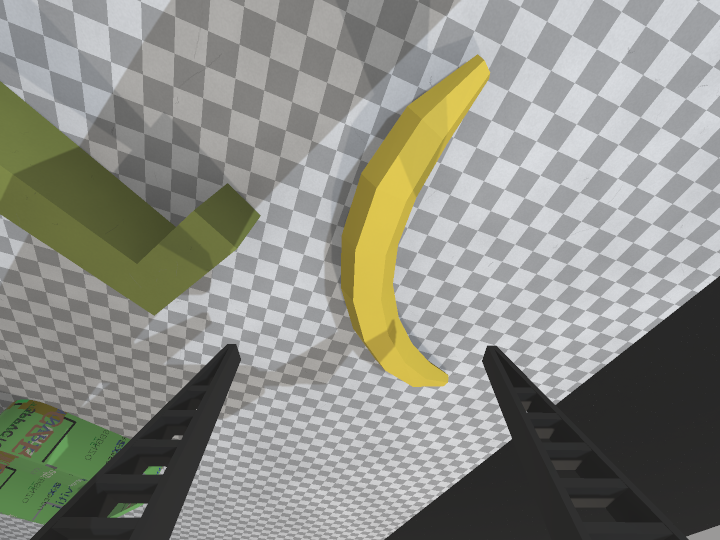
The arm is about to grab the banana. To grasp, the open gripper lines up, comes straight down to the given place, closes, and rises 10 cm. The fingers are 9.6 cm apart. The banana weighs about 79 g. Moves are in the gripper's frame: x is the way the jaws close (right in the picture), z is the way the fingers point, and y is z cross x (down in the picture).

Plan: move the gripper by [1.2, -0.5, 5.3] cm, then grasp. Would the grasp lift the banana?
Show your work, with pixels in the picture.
Open fingertips: [293, 268] and [474, 269]
Their height above the table: 0.9 cm
Way in: clear.
The fingers overlap it by 1.5 cm from their tips.
Width at the pads: 2.8 cm
Once gripped, the pads press on it head-on.
Weight: about 79 g
Center of mass: [389, 283], 1.4 cm horizontally from the middle of where it's gripped
The pads can hold that.
Answer: Yes.
